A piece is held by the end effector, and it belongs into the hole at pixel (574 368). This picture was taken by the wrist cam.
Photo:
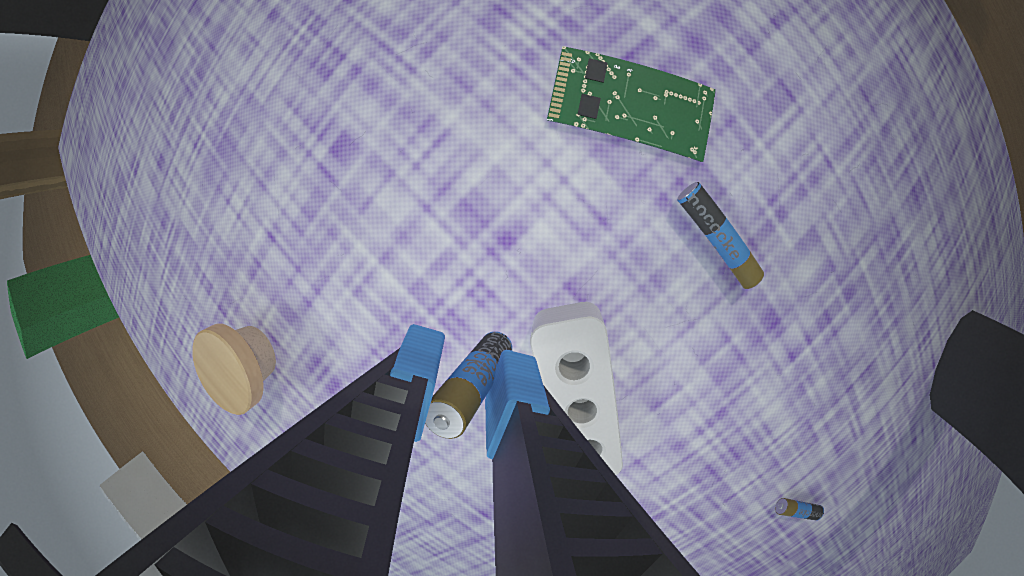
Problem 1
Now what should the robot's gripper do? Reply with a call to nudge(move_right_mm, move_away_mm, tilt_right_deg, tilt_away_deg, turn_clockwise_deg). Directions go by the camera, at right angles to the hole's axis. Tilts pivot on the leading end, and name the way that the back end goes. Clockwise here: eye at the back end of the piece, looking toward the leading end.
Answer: nudge(26.5, 8.0, 7, 0, 0)

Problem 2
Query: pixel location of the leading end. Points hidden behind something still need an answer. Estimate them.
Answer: (496, 346)

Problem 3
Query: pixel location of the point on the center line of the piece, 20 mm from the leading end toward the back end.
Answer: (477, 373)

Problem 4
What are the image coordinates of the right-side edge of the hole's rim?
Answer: (590, 369)

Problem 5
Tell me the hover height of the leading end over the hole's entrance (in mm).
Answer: 7 mm

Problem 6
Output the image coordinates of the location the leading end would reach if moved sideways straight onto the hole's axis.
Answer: (575, 377)

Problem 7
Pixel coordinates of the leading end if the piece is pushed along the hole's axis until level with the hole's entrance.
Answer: (500, 338)
